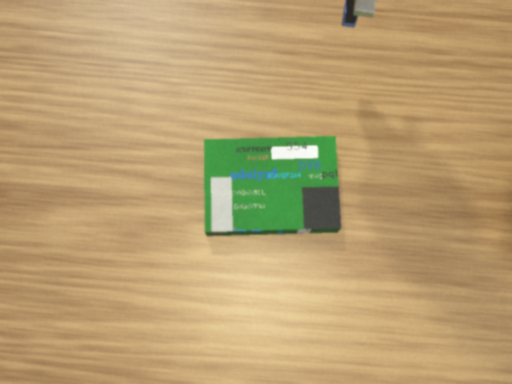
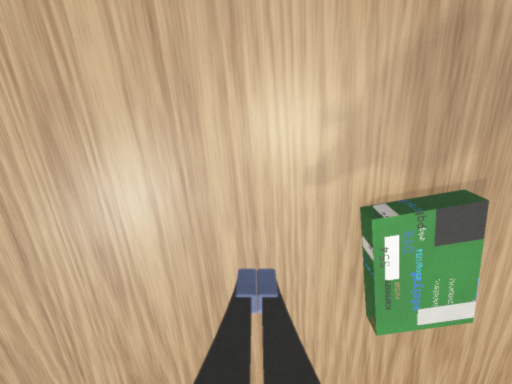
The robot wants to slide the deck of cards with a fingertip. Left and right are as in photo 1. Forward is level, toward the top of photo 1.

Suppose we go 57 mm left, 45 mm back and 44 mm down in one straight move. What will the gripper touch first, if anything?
Nothing
